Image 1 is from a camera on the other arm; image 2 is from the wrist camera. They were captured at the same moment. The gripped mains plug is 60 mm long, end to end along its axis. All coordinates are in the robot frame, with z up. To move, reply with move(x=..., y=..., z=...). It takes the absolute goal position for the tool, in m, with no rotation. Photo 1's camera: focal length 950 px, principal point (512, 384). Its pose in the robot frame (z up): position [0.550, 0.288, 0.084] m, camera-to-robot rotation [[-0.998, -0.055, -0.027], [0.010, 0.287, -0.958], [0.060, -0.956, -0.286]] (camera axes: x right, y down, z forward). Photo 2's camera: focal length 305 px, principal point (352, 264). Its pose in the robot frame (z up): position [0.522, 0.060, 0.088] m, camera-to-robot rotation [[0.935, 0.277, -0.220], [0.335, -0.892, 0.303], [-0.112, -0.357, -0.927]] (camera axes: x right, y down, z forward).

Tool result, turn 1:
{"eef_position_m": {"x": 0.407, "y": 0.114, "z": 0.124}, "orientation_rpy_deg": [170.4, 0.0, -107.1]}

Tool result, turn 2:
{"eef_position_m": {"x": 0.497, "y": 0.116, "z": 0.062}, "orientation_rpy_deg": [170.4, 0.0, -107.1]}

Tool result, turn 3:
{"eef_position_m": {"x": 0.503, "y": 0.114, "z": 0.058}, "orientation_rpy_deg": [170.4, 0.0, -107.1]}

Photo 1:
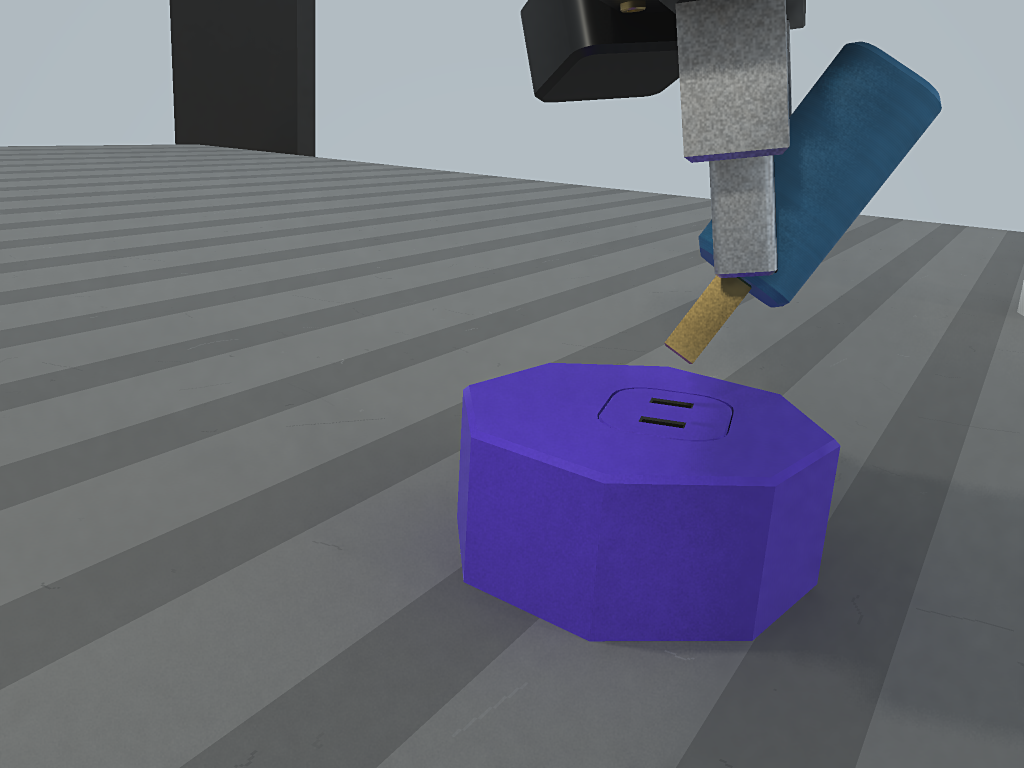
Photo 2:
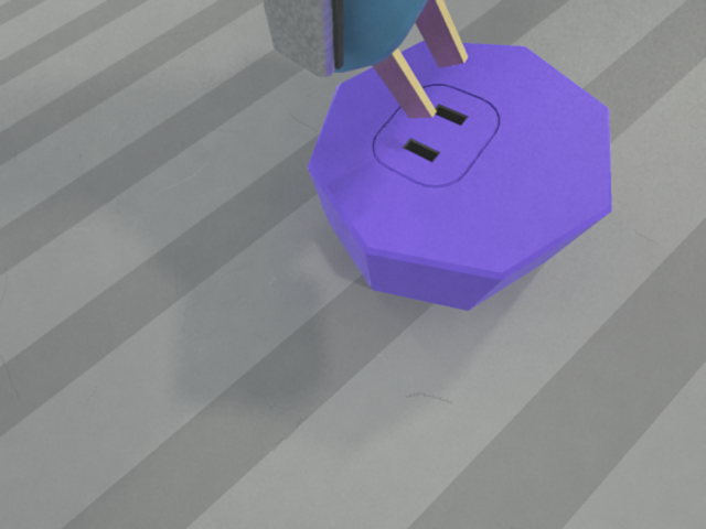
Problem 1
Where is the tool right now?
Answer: {"x": 0.503, "y": 0.114, "z": 0.058}

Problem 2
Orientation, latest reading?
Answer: [170.4, 0.0, -107.1]

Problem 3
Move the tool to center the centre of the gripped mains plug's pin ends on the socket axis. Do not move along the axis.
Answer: move(x=0.504, y=0.114, z=0.058)

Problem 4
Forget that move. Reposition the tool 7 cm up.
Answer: move(x=0.503, y=0.114, z=0.128)
